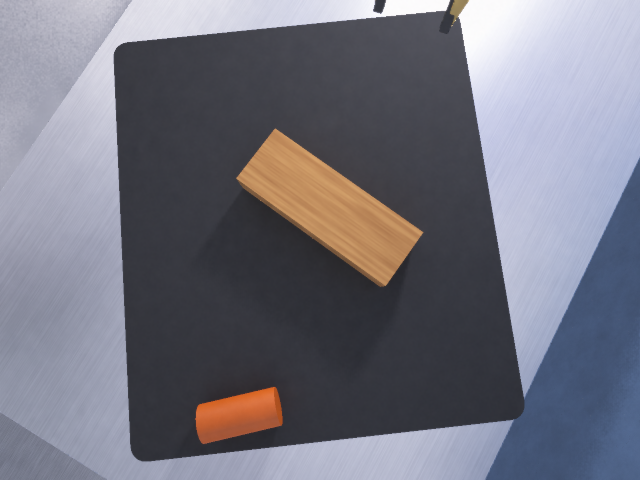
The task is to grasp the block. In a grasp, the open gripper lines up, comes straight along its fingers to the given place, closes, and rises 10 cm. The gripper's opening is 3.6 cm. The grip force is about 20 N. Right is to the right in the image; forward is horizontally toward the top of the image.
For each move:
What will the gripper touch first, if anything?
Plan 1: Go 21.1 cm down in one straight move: The table
